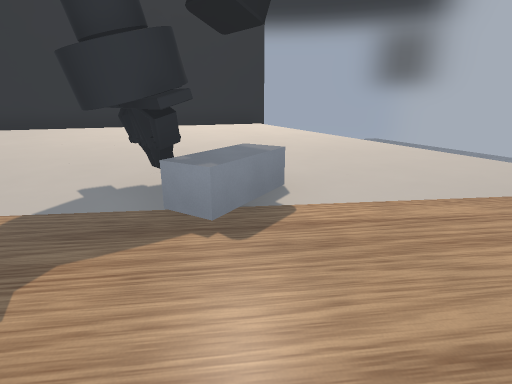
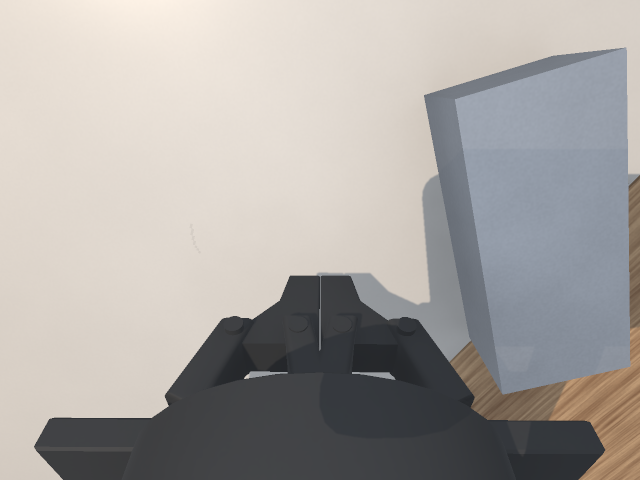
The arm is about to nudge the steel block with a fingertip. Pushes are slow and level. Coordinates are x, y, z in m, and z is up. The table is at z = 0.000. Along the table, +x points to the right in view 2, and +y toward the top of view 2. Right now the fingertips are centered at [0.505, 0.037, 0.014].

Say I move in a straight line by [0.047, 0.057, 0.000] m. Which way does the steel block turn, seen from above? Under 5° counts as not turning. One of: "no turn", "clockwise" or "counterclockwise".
clockwise

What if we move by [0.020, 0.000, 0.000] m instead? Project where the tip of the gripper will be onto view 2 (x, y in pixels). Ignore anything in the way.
[388, 289]

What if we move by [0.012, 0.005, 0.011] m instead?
[366, 294]
